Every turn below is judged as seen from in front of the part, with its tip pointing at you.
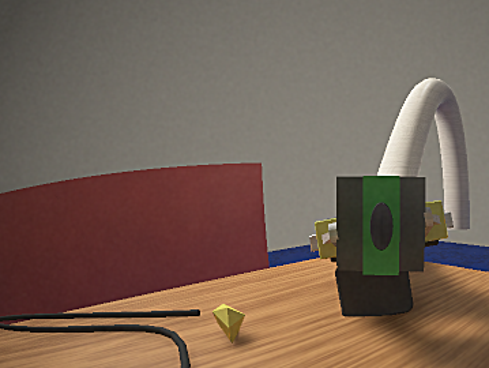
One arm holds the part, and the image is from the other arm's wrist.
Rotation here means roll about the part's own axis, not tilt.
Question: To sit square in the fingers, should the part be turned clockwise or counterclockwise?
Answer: Counterclockwise

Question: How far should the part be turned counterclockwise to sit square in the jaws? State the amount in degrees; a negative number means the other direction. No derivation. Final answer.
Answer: +10
